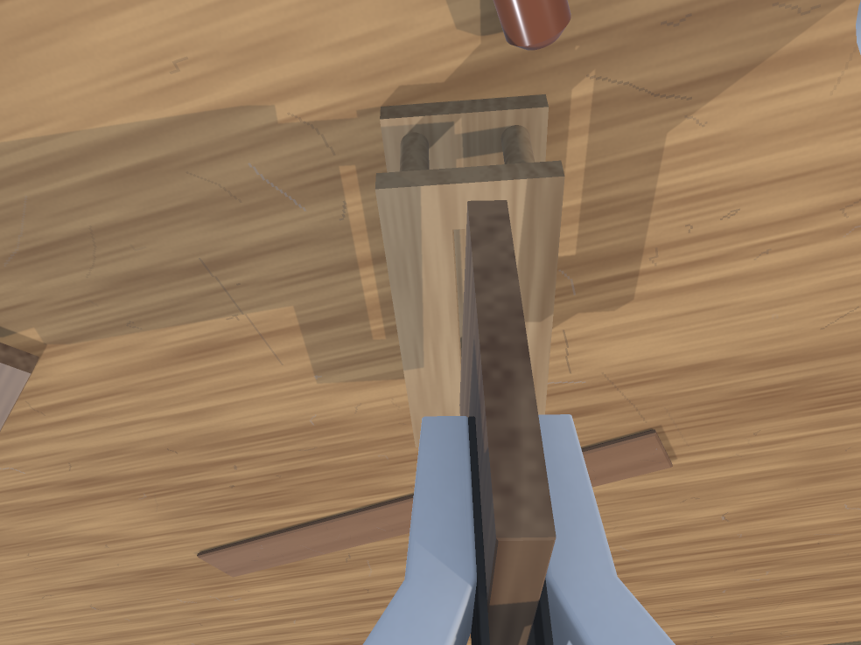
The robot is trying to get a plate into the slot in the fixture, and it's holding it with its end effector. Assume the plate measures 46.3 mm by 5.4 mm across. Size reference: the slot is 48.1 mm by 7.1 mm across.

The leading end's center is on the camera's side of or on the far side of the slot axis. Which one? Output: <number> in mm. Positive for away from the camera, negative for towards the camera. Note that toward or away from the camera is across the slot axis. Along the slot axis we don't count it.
-15.0
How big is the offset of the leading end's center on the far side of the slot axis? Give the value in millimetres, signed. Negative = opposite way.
-15.0
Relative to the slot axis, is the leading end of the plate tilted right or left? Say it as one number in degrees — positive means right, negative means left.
-0.3
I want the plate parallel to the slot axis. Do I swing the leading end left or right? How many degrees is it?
Right, 0.3 degrees
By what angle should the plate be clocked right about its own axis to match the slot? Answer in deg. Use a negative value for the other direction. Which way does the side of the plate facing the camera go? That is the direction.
-3.7
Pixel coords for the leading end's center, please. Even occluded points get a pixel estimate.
[479, 317]
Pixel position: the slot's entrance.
[478, 329]
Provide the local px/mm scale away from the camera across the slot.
3.6
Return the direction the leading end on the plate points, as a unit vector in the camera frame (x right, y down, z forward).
[-0.01, -0.74, 0.67]
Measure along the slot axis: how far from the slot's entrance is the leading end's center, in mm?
11.0 mm
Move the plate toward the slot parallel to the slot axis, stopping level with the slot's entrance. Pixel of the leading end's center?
[475, 270]
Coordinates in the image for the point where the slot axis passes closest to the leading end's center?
[482, 375]
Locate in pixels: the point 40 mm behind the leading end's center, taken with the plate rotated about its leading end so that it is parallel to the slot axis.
[498, 553]
